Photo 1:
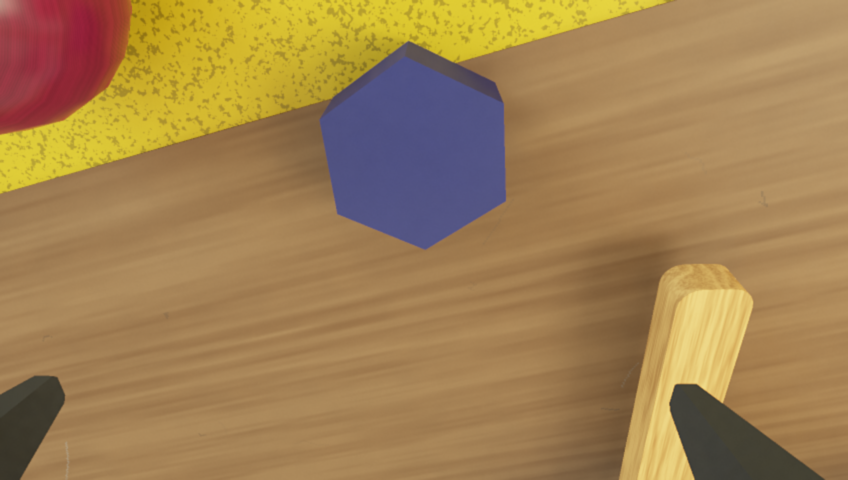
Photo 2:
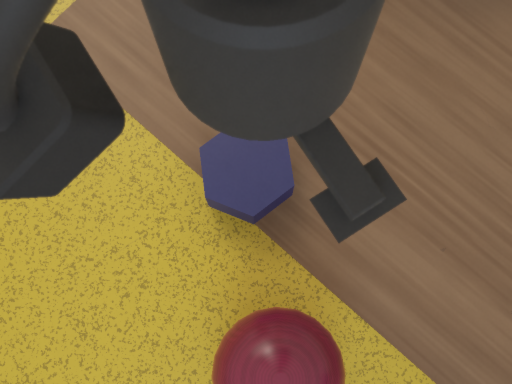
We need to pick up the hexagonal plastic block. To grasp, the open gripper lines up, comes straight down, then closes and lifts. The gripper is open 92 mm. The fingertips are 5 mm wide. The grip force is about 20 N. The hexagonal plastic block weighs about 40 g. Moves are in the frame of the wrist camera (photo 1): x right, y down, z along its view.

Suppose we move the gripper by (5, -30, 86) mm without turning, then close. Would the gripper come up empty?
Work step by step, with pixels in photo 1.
Open fingertips: (261, 214) and (561, 216)
Their height above the table: 11 mm
Way in: clear.
The fingers overlap it by 11 mm from their tips.
They meet a corner or a slope.
That's too steep for friction to hold.
Answer: Yes.
